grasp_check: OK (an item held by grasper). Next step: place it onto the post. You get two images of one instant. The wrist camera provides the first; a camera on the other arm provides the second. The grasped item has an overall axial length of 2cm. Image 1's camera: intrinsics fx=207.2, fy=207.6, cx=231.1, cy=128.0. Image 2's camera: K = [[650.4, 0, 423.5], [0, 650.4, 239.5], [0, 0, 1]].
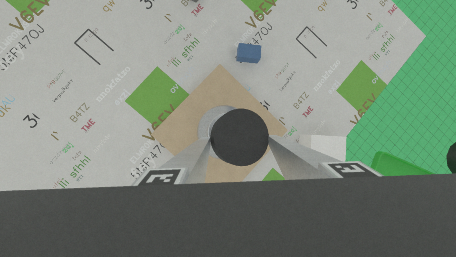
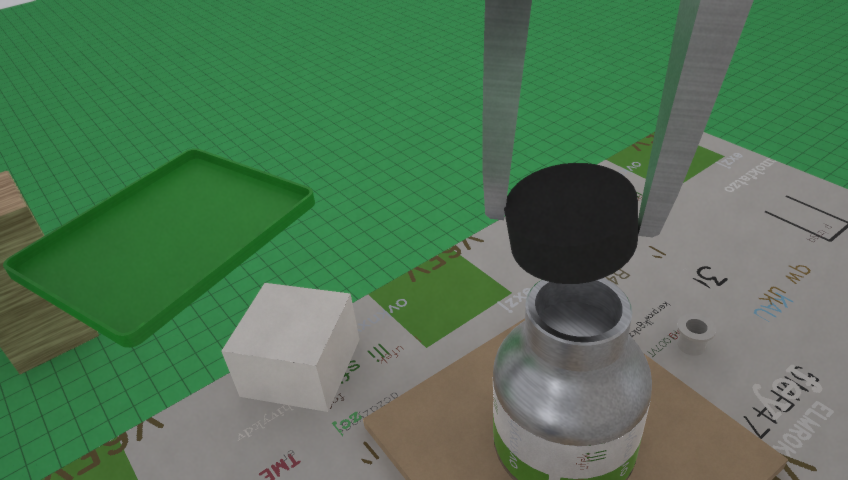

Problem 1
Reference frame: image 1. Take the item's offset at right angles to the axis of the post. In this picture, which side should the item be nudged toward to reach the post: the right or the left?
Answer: It should be nudged toward the left.
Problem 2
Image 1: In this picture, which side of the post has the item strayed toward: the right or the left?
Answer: It has strayed toward the right.
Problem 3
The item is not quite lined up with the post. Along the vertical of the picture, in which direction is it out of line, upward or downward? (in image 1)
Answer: Downward
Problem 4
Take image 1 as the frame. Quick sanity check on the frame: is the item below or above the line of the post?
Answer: Below
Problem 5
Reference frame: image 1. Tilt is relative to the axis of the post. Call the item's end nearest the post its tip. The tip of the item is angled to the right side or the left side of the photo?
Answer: It is angled to the left side.
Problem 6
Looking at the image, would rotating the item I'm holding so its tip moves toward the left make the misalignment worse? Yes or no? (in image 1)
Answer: Yes
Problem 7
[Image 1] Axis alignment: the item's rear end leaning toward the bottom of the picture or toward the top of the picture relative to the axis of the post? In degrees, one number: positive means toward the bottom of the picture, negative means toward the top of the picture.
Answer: -4
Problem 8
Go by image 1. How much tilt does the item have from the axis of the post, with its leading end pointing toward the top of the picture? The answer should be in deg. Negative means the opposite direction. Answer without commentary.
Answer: -4
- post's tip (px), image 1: (228, 132)
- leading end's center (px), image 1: (236, 137)
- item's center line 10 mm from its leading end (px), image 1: (239, 137)
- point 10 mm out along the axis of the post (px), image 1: (229, 132)
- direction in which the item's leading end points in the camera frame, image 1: [-0.25, 0.08, 0.97]
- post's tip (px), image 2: (578, 304)
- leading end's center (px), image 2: (572, 239)
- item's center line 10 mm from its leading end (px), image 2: (570, 220)
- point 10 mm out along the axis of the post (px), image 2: (580, 287)
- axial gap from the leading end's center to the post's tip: 31.0 mm
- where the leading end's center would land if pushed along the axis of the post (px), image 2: (567, 295)
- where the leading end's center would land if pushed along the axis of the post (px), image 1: (232, 137)
